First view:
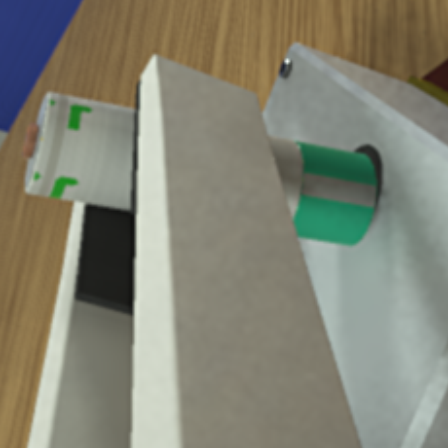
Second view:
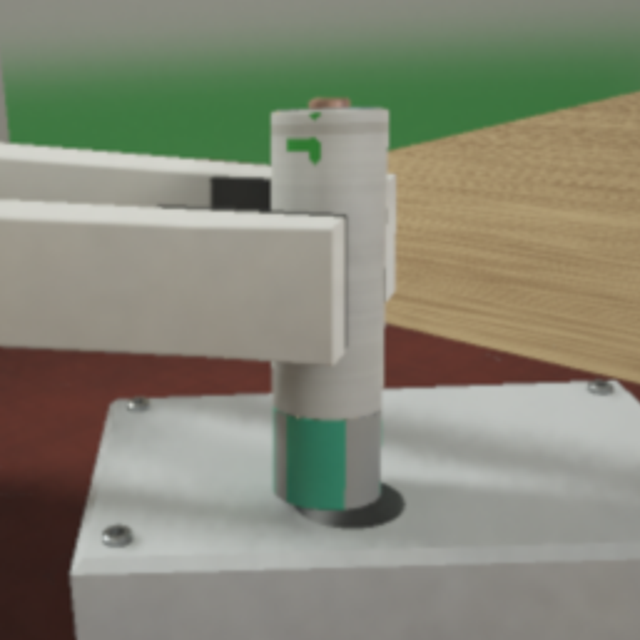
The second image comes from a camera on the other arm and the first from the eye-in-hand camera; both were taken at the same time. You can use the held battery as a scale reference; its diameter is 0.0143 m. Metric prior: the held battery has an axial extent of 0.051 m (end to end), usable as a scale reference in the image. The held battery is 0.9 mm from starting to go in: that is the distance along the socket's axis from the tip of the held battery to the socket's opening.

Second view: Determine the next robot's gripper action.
Tilt the held battery's rear end 7 degrees toward the viewer, pivoting on its tip. Shift the held battery 3 mm to the right and 1 mm toward the viewer. Then guide it straight in.
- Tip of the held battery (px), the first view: (356, 199)
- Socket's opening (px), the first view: (357, 189)
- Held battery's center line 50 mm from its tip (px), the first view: (35, 141)
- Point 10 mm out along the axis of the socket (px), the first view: (302, 171)
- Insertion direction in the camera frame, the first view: [0.90, 0.33, 0.30]
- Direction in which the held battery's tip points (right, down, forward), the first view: [0.94, 0.22, 0.26]
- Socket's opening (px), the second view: (348, 501)
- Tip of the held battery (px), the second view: (326, 492)
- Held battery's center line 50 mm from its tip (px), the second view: (329, 109)
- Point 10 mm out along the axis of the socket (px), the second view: (348, 432)
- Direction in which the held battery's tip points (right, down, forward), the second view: [0.03, 0.98, 0.21]
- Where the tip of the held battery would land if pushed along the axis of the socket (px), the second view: (326, 498)
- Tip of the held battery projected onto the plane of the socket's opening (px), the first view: (361, 201)
